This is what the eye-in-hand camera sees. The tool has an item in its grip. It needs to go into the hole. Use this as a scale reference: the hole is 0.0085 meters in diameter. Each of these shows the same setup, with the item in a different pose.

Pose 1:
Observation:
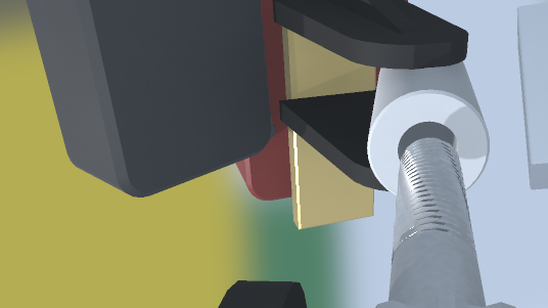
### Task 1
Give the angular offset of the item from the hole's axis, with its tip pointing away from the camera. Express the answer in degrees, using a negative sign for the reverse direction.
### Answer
3

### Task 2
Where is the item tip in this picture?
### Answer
(429, 165)

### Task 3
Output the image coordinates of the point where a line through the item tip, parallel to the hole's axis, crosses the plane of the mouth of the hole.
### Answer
(428, 148)

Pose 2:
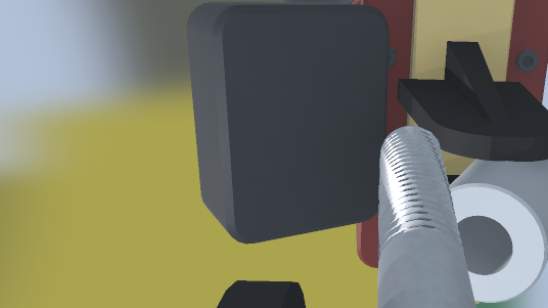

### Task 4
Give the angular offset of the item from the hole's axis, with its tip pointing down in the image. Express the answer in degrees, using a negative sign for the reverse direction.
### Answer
-7

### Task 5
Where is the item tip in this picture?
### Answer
(410, 153)

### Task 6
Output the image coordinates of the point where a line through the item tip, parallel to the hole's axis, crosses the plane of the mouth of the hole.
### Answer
(414, 150)

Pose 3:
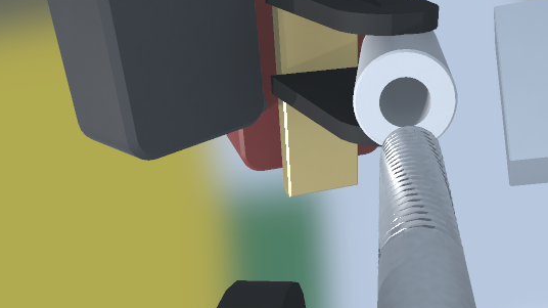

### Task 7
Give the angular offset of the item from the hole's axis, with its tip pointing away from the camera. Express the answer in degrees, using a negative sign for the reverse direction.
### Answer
0

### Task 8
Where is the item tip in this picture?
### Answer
(410, 153)

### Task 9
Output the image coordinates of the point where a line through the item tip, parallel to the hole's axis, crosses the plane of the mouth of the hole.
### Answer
(405, 102)

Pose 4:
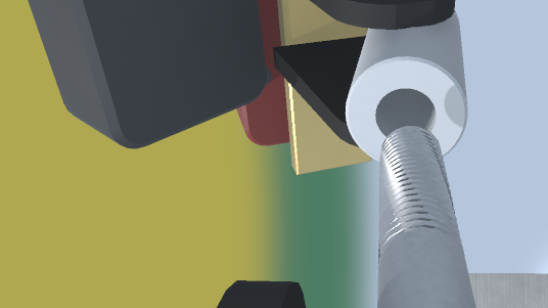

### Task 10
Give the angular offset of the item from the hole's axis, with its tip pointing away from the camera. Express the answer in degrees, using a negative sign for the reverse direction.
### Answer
8

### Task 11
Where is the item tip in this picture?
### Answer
(410, 153)

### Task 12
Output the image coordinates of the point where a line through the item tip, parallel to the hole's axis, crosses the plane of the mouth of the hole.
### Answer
(412, 125)

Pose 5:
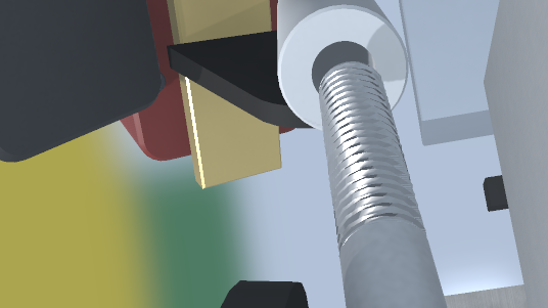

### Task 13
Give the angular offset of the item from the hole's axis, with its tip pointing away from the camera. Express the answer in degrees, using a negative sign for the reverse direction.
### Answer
-11

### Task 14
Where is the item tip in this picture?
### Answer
(350, 89)

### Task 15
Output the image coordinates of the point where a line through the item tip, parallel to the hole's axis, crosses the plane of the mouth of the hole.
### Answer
(345, 72)

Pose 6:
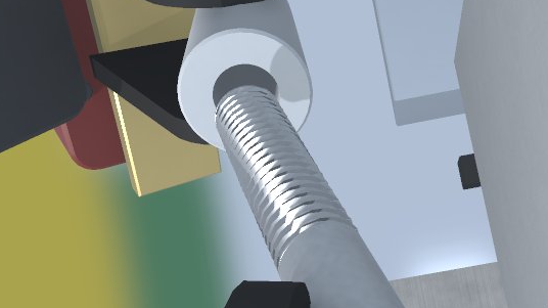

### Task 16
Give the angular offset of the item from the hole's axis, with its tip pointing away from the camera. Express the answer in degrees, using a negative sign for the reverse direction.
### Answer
-5

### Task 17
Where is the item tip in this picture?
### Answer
(246, 114)

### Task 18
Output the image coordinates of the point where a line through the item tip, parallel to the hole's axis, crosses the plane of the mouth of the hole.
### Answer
(246, 94)
